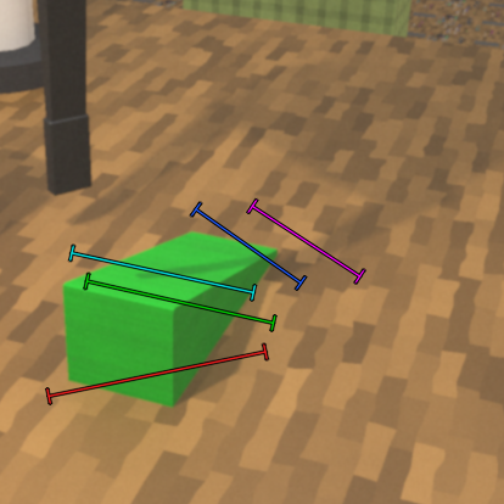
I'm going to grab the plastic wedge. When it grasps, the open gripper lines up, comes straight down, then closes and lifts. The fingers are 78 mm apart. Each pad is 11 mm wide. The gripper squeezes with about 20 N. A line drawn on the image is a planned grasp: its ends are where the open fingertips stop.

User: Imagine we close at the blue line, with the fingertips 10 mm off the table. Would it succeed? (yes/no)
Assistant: no
